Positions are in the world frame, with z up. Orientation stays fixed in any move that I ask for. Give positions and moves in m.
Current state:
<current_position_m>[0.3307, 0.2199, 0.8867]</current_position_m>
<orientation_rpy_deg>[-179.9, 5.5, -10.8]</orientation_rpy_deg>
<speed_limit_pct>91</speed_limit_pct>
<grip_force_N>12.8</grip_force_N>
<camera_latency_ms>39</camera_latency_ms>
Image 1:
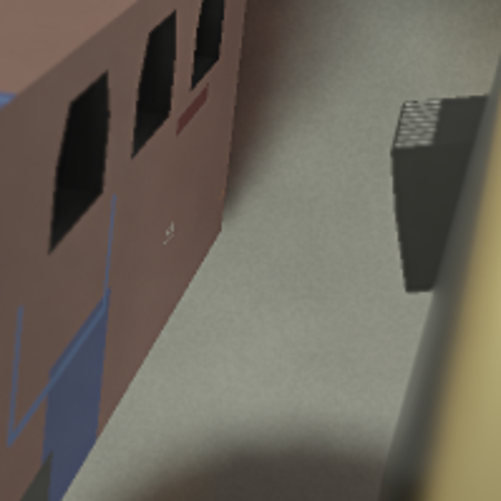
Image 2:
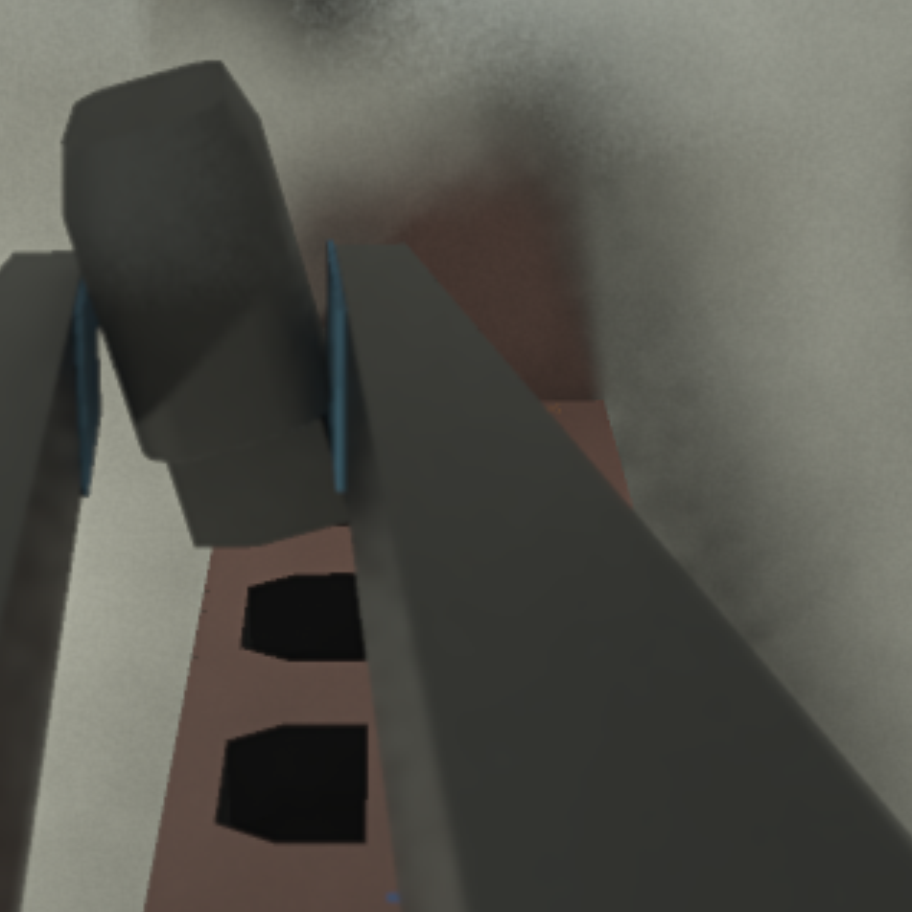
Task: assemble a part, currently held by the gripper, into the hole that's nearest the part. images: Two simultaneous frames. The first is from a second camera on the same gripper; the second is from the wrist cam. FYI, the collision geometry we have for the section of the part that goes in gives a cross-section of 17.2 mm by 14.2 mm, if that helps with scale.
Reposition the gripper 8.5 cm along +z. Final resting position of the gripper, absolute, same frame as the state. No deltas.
[0.3307, 0.2199, 0.9717]
